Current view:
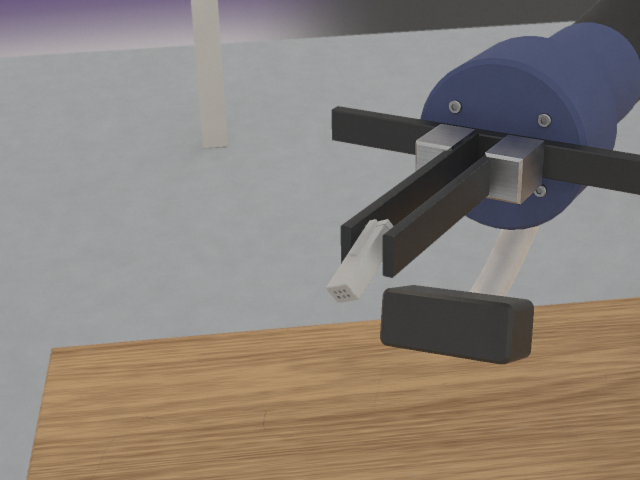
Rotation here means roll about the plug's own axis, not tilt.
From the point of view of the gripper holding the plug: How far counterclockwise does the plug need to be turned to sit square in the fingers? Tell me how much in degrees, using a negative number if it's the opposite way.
28
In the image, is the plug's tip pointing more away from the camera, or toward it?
Toward
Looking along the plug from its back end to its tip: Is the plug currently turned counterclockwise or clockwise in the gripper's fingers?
Clockwise
